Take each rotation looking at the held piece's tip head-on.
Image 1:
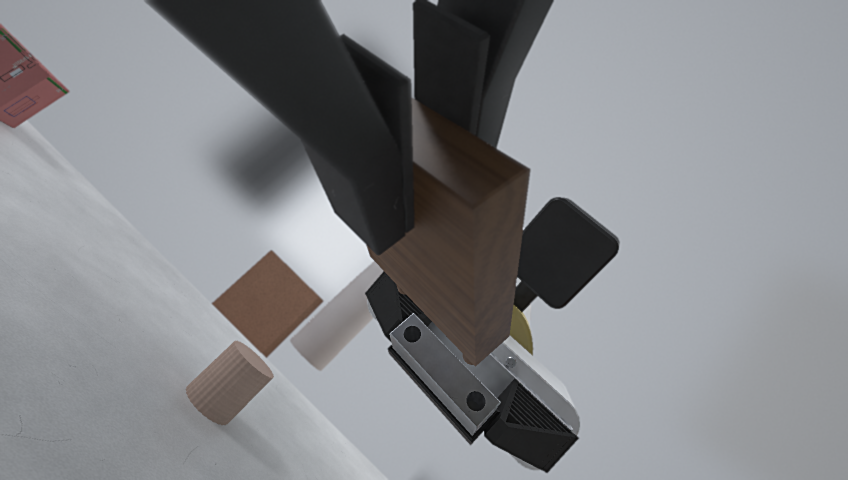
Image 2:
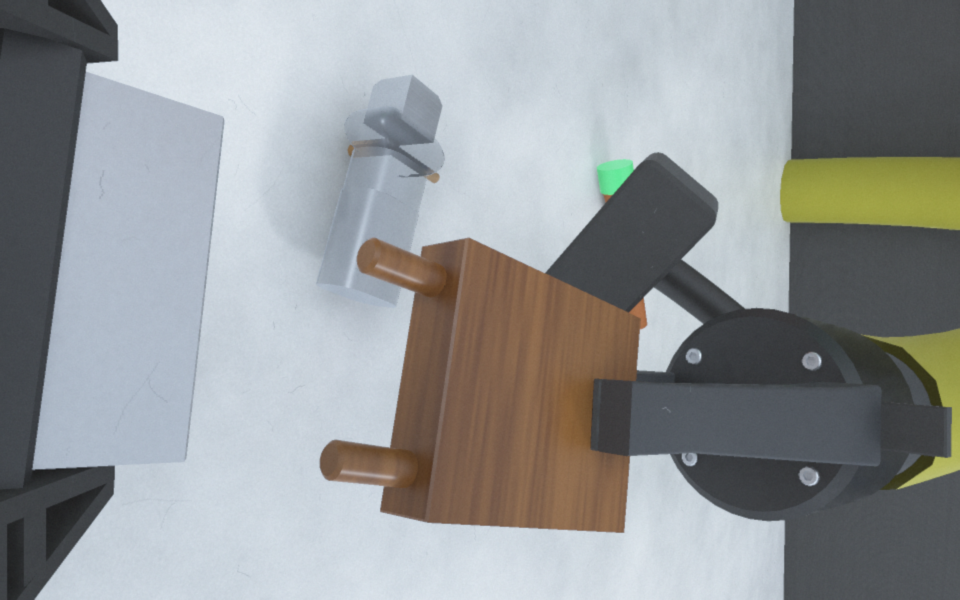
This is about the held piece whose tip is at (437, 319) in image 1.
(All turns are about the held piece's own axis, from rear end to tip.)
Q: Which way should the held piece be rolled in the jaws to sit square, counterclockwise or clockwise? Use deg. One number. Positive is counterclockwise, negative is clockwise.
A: -3

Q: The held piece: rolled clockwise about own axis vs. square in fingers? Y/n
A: no
